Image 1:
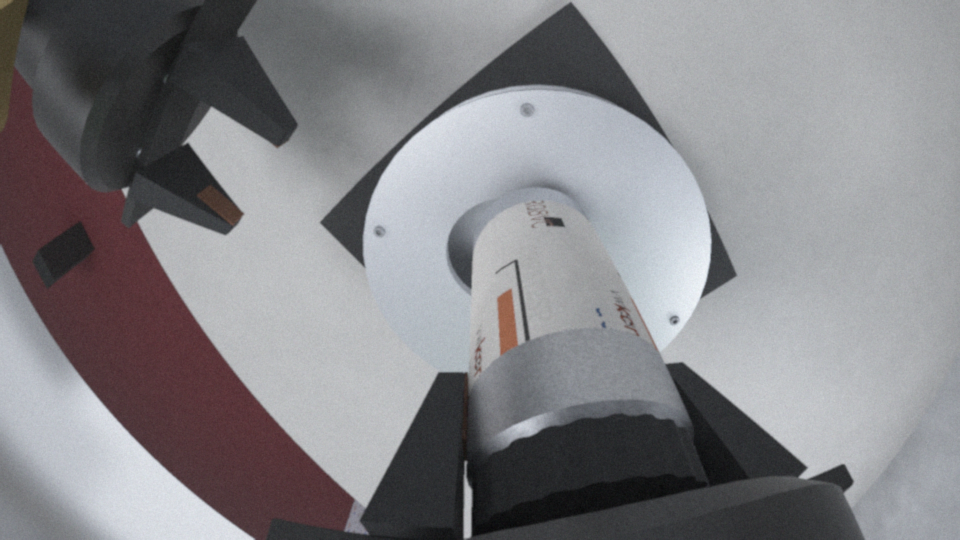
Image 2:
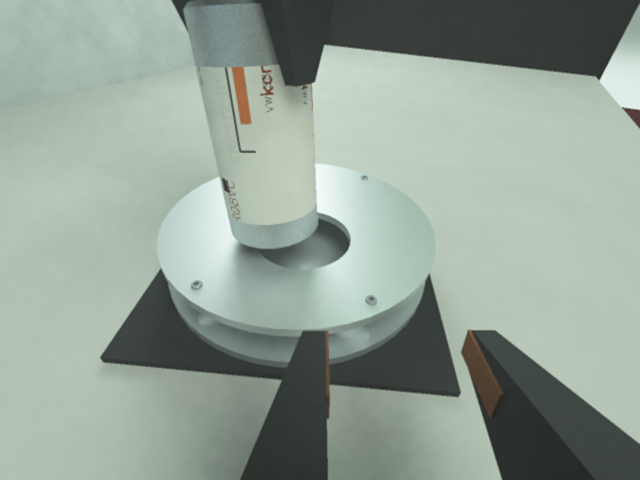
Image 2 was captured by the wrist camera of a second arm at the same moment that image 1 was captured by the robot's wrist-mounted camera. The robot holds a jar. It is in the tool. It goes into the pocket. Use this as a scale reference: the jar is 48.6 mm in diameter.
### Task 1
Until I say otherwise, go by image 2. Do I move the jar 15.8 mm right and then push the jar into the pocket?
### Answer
No. Swing the jar's tail end 3.7° right and 5.2° towards the camera, pivoting on its leading end. Then make that move, and slide it straight in.
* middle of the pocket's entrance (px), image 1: (508, 257)
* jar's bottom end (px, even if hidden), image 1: (533, 241)
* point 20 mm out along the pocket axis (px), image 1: (505, 281)
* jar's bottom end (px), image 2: (275, 226)
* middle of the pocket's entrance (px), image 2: (303, 236)
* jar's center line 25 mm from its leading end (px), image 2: (270, 185)
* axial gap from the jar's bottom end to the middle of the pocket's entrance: 7.5 mm
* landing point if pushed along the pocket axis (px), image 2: (275, 237)
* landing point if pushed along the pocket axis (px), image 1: (532, 233)
